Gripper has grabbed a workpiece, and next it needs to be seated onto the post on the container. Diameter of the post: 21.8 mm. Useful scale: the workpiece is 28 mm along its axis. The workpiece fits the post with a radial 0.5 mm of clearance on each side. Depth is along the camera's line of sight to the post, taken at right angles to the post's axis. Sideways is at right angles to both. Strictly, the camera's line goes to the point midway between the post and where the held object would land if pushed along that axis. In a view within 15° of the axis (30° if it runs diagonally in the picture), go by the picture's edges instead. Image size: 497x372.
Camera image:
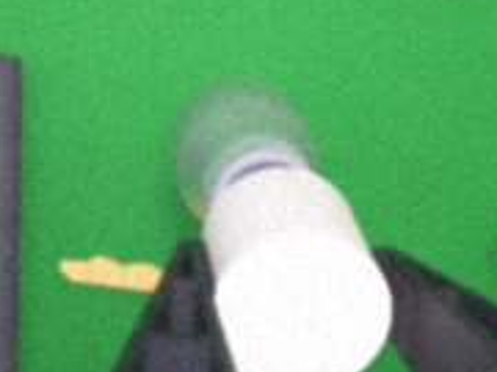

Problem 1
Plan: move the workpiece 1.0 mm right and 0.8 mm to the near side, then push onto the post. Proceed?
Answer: Not yet. Swing the workpiece's back end 5° right and 6° to the near side, pivoting on its leading end. Then make that move, and slide it straight on.
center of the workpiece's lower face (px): [277, 239]
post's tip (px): [266, 205]
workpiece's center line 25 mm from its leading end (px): [296, 307]
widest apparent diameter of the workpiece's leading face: 154 px
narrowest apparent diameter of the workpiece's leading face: 136 px
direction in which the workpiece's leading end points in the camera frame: [0.01, -0.45, 0.89]
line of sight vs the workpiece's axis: 26°
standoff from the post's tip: 18.6 mm
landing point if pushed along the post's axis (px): [264, 211]
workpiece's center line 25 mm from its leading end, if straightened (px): [301, 288]
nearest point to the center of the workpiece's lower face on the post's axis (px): [281, 233]
